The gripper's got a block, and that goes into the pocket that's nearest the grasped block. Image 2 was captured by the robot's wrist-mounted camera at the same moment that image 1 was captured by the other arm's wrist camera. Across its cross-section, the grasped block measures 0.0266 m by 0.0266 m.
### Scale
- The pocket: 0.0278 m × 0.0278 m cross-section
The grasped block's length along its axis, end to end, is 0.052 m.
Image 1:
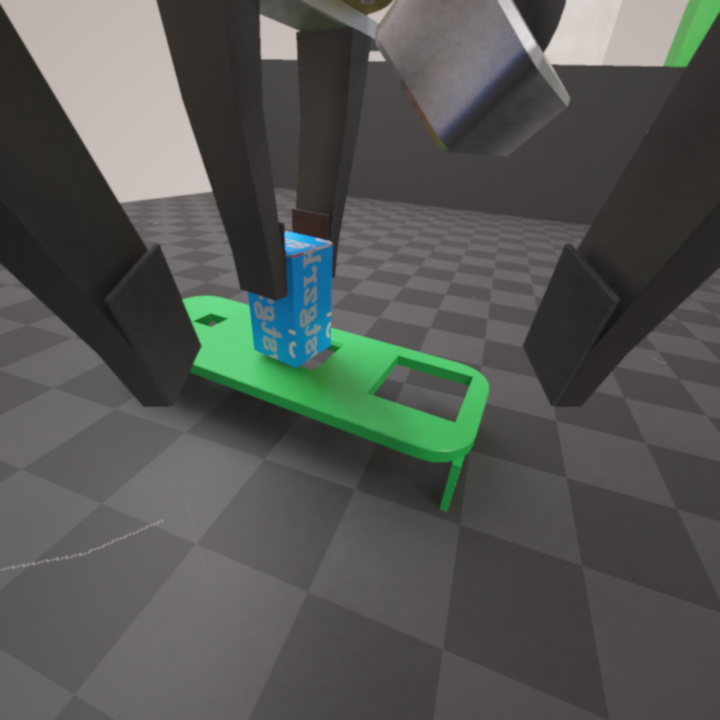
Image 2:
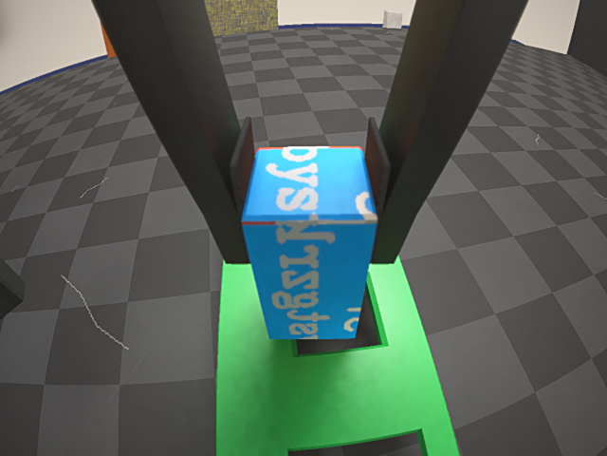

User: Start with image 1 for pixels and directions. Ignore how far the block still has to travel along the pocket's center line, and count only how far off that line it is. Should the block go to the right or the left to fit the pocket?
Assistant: It should go to the right.
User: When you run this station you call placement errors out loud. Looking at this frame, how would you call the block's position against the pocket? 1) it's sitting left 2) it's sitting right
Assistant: 1
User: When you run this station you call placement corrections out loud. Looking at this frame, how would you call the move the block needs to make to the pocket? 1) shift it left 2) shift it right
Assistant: 2
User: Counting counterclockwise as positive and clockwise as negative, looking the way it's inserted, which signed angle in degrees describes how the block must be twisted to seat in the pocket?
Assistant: 6°
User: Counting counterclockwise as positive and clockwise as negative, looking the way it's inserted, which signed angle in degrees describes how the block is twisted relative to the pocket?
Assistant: -6°
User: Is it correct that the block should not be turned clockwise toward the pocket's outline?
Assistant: Yes
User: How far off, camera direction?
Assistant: 5 mm too close to the camera.
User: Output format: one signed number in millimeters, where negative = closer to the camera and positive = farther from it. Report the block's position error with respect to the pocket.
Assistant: -5
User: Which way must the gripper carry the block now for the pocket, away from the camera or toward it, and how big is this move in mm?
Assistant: Away from the camera, 5 mm.
